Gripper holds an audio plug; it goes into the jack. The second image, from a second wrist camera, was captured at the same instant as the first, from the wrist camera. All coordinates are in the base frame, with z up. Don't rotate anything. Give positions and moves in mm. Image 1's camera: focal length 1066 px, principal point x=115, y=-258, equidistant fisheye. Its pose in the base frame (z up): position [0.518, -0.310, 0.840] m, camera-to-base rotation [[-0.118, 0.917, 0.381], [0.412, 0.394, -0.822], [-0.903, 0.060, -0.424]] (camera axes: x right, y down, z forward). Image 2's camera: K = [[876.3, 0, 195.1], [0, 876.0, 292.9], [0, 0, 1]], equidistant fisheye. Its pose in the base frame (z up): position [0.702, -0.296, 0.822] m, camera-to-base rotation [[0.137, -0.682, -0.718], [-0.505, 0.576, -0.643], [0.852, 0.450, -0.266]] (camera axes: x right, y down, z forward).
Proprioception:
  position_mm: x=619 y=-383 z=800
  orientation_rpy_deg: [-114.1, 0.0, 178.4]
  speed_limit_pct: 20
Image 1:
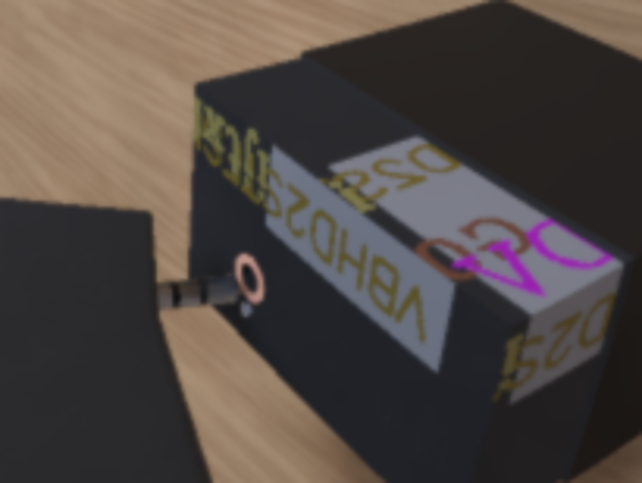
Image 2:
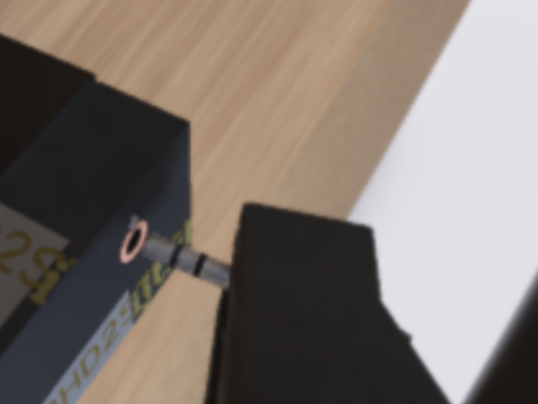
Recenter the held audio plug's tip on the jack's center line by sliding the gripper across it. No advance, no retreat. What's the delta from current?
x=-1 y=0 z=0
